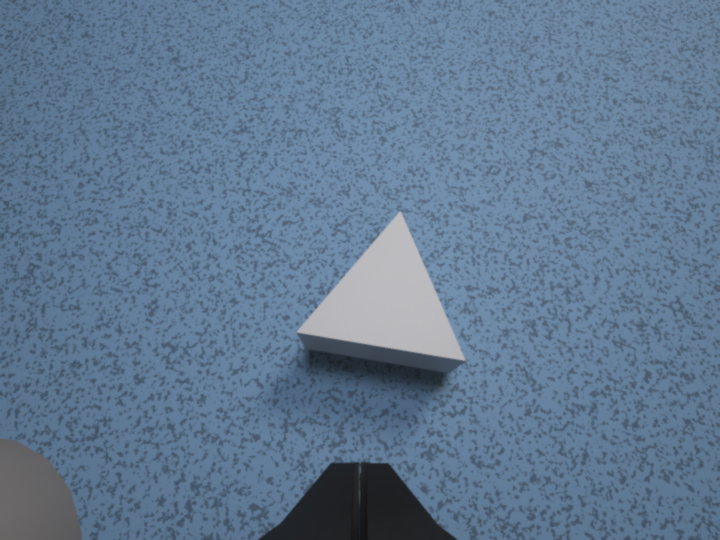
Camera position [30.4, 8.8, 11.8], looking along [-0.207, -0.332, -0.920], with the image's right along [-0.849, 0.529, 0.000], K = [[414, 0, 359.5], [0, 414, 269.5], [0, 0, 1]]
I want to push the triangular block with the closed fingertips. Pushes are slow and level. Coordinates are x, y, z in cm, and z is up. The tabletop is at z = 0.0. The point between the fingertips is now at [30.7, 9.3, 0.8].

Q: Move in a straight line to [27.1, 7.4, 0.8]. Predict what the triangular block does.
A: It slides, and turns counterclockwise by about 30° (seen from above).

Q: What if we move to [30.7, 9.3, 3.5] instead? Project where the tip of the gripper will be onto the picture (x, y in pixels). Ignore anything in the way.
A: [359, 484]

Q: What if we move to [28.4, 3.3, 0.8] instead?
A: [319, 237]
